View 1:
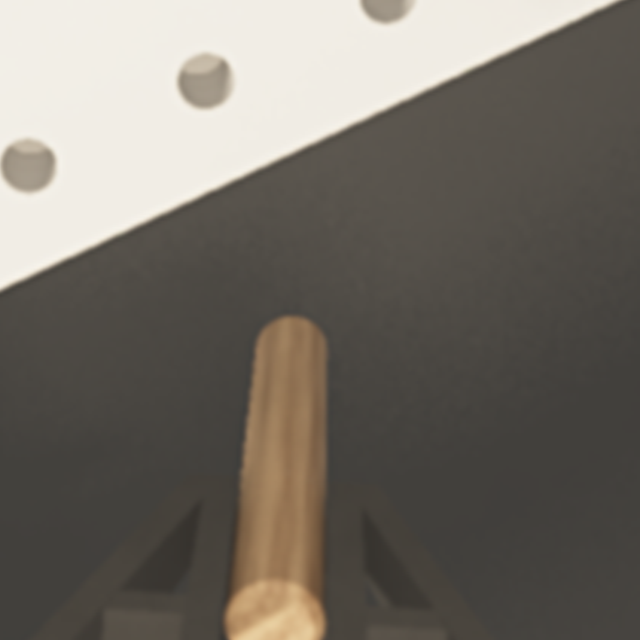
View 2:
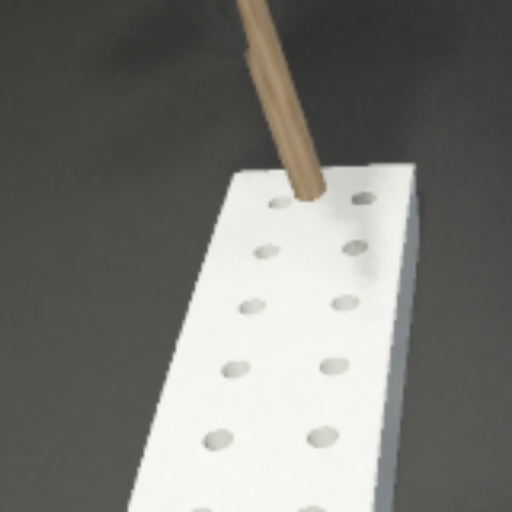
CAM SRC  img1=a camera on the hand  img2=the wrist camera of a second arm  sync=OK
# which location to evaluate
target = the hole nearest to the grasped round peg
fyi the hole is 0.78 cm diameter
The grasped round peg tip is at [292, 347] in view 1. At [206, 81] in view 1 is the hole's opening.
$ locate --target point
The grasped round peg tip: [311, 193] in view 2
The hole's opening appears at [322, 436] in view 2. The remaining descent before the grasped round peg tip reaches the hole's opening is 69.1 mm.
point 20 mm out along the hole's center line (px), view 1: [220, 131]
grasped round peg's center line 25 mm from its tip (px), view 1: [285, 452]
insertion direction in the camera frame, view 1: [-0.11, -0.49, 0.87]
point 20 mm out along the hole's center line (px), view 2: [311, 374]
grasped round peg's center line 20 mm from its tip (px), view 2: [284, 115]
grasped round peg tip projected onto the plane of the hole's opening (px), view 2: [348, 435]
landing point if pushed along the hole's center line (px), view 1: [228, 123]

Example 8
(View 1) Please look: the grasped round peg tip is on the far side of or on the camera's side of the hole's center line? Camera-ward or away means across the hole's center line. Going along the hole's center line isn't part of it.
far side

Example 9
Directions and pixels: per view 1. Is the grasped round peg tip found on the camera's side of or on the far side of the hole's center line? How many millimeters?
6.3 mm to the far side

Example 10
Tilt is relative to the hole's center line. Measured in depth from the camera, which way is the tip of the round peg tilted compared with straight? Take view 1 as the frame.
Away from the camera

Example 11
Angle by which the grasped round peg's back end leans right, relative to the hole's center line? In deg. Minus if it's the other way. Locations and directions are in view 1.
-7

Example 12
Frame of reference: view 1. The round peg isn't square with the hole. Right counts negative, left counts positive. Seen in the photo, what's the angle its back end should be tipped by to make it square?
-7°

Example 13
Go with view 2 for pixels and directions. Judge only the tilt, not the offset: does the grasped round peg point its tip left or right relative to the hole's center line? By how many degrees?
9° right

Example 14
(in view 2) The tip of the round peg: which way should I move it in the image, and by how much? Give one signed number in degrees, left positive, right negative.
9°

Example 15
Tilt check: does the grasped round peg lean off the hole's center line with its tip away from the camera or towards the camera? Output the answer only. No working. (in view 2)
away

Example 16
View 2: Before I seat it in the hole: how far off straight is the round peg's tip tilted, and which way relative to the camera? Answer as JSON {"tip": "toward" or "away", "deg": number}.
{"tip": "away", "deg": 4}
